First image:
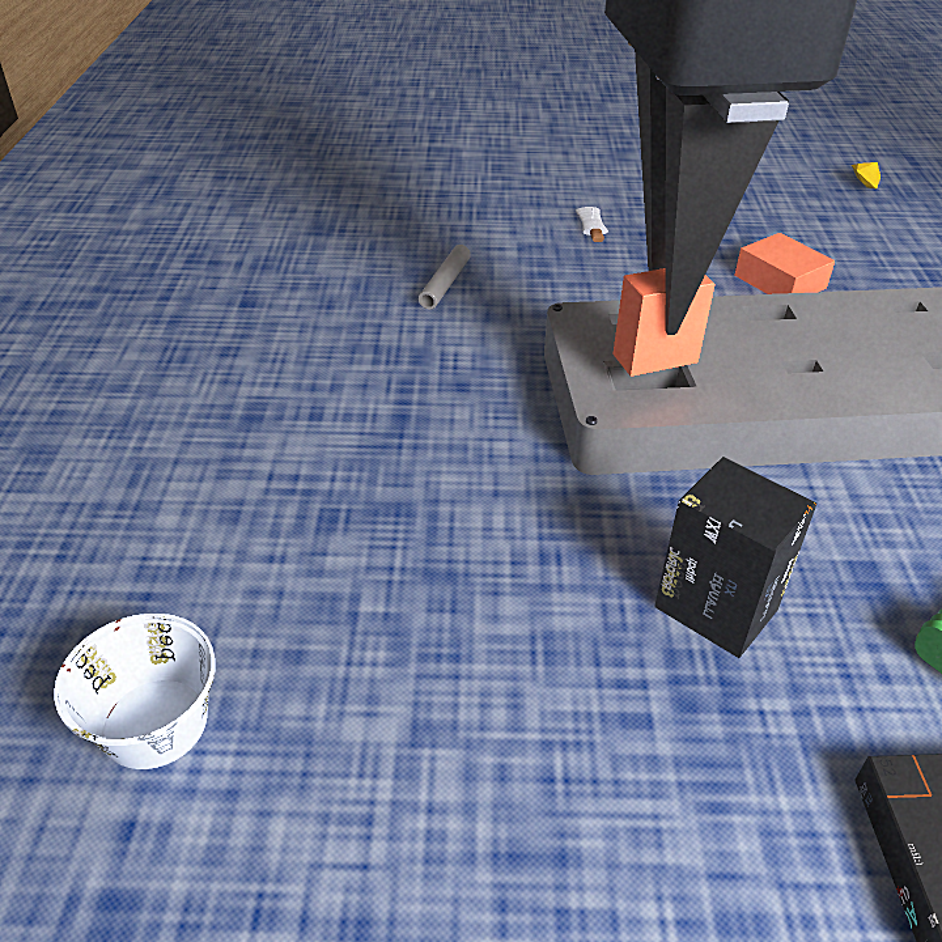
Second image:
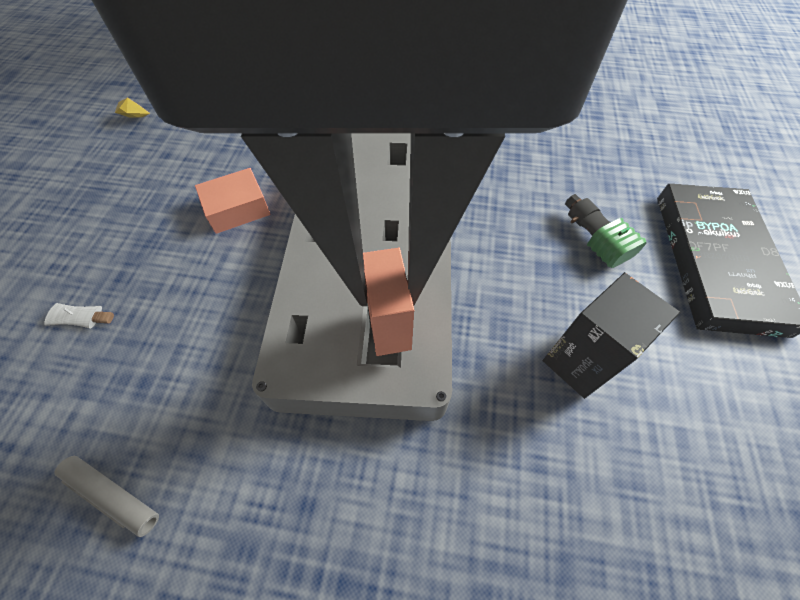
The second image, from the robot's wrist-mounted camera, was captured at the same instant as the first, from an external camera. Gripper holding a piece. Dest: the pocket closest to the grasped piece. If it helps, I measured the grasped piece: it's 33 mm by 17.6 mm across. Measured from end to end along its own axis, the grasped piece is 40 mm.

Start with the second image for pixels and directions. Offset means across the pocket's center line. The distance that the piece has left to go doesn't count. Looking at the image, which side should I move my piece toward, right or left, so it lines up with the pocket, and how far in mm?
Left, 4.0 mm
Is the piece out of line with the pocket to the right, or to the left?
right
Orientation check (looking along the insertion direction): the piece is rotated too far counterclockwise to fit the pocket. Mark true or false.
True
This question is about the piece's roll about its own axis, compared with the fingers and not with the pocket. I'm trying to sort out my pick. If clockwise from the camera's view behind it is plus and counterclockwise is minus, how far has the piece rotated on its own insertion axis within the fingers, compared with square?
-10°
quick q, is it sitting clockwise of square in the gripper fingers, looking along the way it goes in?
no
